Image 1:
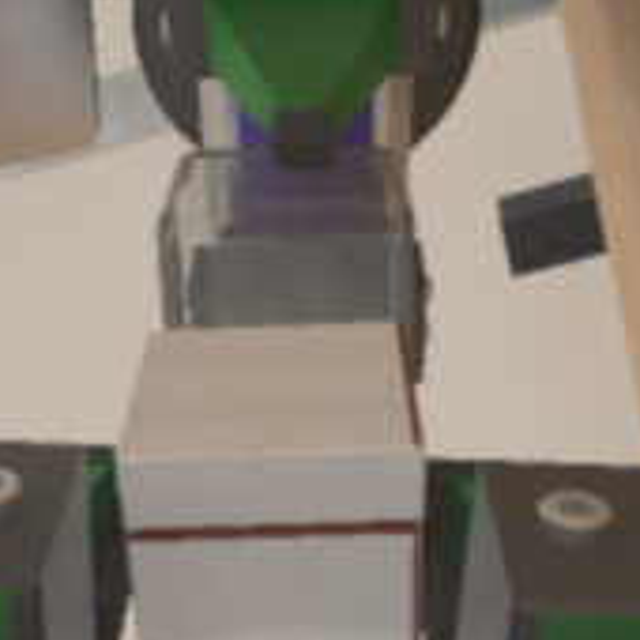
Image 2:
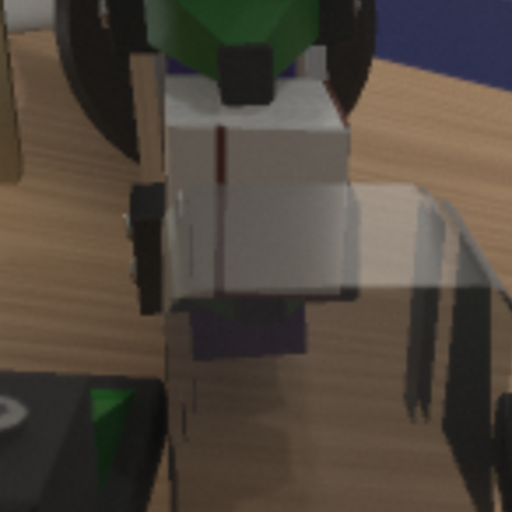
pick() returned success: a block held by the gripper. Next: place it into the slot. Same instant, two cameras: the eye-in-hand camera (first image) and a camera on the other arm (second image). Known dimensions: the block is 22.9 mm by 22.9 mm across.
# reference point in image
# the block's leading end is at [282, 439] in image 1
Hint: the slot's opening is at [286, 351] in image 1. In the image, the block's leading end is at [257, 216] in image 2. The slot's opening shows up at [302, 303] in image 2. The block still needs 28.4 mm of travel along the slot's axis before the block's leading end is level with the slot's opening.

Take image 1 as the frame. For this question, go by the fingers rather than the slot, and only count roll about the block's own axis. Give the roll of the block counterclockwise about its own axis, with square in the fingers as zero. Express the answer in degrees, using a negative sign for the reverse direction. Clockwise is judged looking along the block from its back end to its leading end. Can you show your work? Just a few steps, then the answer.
Across its leading end, its midline runs from [161, 444] to [404, 435]
Square in the fingers, that would run from [160, 435] to [403, 444]
So it's rolled about 5° counterclockwise
So: +5

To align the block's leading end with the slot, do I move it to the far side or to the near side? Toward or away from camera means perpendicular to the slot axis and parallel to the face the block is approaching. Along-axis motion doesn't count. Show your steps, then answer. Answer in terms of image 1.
Image 1: leading end at [282, 439], slot at [286, 351]
Image 2: leading end at [257, 216], slot at [302, 303]
Let g be the gap along the axis, d the offset away from image 1's camera, and s the offset to the right in image 1
s ≈ -0.1 mm
In image 1 it looks 8.3 mm out along the axis: 0.38 g + 0.92 d = 8.3
In image 2 it looks 12.2 mm out along the axis: 0.41 g - 0.18 d - 0.9 s = 12.2
Solving: g = 28.4 mm, d = -2.7 mm
So: far side

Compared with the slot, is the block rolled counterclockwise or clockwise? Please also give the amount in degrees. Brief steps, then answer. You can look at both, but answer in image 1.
Across its leading end, its midline runs from [161, 444] to [404, 435]
Matched to the slot, that would run from [161, 441] to [404, 437]
So it's rolled about 1° counterclockwise
So: counterclockwise, 1°

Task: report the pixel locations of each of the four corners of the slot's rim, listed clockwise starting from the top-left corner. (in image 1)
[173, 249], [395, 244], [391, 445], [187, 448]

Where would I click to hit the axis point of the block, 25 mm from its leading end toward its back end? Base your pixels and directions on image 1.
[276, 581]

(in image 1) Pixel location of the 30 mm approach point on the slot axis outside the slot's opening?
[282, 474]

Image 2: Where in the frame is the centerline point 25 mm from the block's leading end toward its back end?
[245, 158]

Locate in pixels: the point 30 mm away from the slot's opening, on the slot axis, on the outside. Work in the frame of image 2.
[278, 211]

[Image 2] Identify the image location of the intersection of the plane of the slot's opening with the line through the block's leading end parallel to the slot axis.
[276, 304]

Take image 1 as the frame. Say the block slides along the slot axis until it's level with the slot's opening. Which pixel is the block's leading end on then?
[286, 327]
